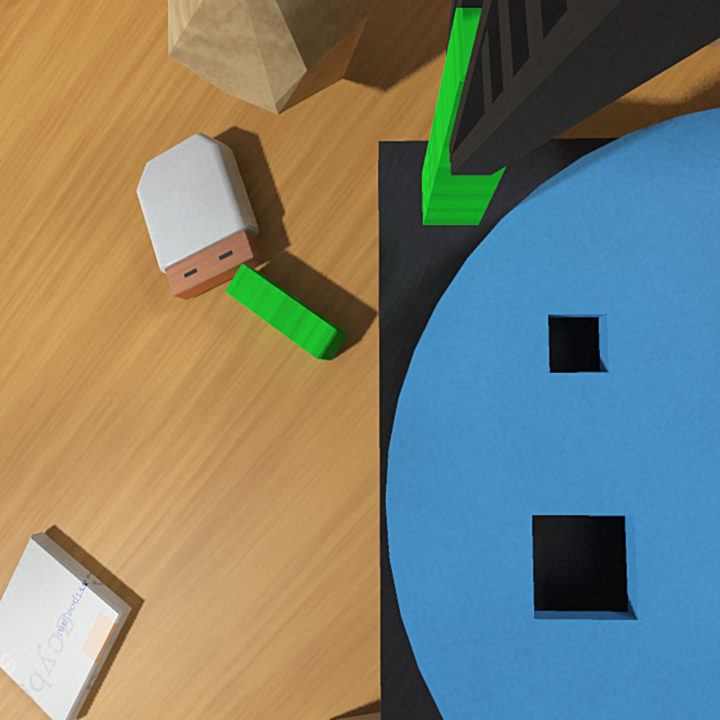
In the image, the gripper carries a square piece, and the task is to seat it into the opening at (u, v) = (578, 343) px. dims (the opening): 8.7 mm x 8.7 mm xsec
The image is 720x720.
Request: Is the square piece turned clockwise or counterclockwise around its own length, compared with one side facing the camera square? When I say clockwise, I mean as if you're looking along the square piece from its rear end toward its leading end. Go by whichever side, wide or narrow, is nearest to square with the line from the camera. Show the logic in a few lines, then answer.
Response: Across its leading end, its midline runs from (425, 201) to (473, 201)
Square to the camera, that would run from (426, 194) to (472, 208)
So it's rolled about 19° counterclockwise
Answer: counterclockwise

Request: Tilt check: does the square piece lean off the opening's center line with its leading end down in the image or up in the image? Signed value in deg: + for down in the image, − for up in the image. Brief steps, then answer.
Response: Leading end at (449, 201)
10 mm back along its center line: (461, 163)
If it were straight, that would be at (459, 174)
The difference has a component of 10.7 px up in the image
At about 7.38 px/mm, that's 10.7 / 7.38 = 1.4 mm
Its rear end leans asin(1.4 / 10) = 8° that way, so its leading end points down in the image
Answer: 8

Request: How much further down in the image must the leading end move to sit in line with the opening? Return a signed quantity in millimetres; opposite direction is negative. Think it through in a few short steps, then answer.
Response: Leading end at (449, 201), opening at (578, 343)
Gap along the axis ≈ 0.8 mm
Pushed straight in, it lands at (448, 203)
Its miss has a component of 141.2 px up in the image
Scale that way ≈ 6.57 px/mm
Offset = 141.2 / 6.57 = 21.5 mm
Answer: 21.5

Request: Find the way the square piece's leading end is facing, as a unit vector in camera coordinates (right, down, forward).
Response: [0.00, 0.21, 0.98]

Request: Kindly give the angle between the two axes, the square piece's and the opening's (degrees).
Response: 8 degrees
